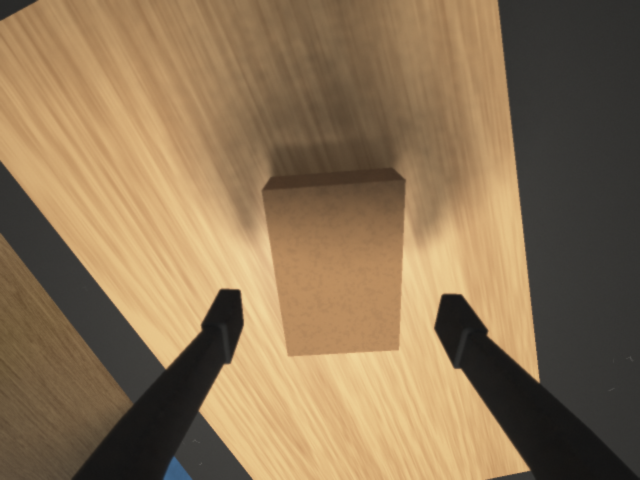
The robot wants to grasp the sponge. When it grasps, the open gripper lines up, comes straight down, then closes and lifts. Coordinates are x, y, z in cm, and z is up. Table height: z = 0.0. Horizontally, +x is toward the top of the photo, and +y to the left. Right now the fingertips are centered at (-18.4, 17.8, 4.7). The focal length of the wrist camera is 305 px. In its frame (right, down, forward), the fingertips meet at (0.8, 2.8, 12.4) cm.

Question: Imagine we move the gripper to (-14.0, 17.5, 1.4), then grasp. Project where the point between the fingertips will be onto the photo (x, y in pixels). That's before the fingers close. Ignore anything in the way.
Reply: (345, 181)

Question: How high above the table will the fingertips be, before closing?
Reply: 1.4 cm

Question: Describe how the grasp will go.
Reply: It's held firmly, and lifts cleanly.
